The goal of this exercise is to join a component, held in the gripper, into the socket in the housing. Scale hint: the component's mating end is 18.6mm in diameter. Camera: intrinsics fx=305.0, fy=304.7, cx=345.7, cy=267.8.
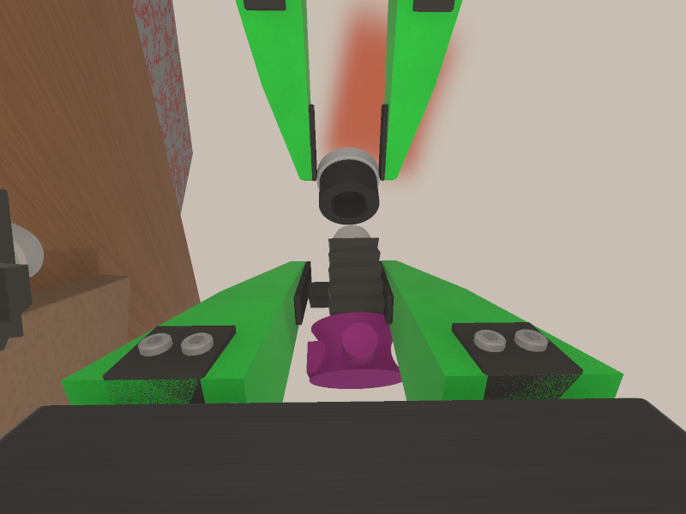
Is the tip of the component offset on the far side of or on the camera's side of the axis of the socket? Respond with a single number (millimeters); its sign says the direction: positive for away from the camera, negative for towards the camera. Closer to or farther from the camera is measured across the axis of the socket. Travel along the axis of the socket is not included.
-5

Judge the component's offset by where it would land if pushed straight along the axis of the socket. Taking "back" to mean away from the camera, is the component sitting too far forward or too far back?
too far forward

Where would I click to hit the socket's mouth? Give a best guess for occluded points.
(349, 206)

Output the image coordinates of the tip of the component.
(351, 235)

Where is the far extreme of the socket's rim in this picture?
(349, 218)

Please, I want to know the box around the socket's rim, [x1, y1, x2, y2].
[329, 192, 368, 218]

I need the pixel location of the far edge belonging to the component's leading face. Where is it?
(351, 244)

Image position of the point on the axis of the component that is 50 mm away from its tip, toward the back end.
(355, 333)

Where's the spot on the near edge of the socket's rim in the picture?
(348, 192)

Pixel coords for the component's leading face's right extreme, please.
(367, 234)

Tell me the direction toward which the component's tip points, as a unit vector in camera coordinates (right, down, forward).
[-0.03, -0.86, 0.52]

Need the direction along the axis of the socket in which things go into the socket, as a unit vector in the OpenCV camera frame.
[-0.03, -0.86, 0.52]

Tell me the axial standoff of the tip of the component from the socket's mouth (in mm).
24 mm

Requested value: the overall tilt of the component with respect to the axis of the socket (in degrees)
0.0 degrees
